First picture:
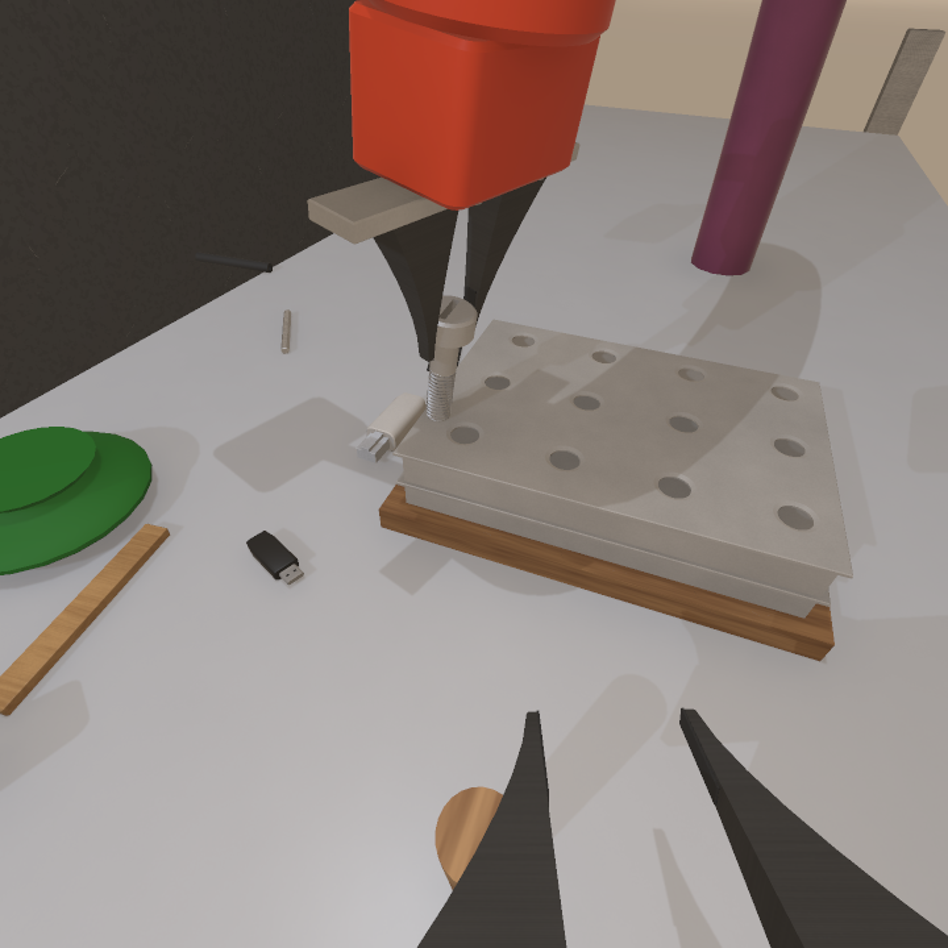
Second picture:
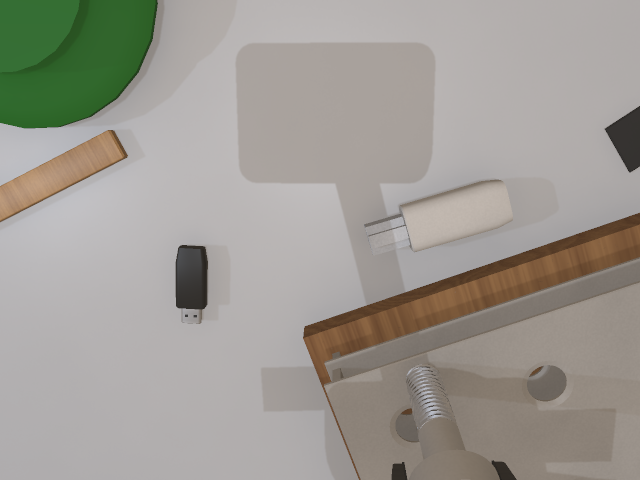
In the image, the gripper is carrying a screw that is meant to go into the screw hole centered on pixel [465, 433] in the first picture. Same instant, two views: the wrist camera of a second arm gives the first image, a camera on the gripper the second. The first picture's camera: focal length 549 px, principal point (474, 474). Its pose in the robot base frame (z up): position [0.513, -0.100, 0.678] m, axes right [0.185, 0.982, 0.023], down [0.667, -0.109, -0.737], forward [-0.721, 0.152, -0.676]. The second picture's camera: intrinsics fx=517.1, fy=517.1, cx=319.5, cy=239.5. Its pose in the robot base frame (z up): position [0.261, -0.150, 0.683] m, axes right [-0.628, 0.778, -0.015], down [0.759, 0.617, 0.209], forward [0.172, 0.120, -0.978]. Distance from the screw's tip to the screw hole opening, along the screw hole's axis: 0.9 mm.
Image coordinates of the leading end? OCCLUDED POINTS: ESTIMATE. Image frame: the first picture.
(438, 413)
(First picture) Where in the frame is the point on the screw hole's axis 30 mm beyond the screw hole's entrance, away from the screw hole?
(465, 376)
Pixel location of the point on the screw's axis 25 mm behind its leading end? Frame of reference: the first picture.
(442, 371)
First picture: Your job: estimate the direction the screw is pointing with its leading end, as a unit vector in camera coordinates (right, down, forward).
[-0.13, 0.66, 0.74]
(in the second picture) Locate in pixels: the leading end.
(422, 378)
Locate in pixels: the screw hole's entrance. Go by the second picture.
(414, 426)
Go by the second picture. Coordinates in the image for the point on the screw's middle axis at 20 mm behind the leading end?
(434, 418)
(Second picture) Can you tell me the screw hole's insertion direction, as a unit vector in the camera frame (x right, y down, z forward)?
[0.02, -0.21, 0.98]
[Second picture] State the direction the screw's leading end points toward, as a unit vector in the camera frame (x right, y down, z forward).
[0.02, -0.35, 0.94]
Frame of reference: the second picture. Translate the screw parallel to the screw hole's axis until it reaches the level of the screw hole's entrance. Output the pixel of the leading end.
(422, 376)
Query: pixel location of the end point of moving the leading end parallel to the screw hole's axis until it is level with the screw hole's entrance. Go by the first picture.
(438, 415)
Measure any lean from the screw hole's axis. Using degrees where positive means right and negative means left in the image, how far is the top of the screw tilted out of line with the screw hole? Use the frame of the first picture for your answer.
6°
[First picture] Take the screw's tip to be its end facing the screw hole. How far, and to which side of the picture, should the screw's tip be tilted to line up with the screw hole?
6° to the right
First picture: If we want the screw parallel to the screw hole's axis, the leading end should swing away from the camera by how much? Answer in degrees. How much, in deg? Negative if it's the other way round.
-6
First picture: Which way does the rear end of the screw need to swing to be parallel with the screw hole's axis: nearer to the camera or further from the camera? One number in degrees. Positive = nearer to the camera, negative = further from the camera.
-6
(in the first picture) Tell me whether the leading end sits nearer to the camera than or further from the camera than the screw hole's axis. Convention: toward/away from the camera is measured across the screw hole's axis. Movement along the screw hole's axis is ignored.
Further
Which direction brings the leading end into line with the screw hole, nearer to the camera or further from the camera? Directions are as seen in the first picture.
Nearer
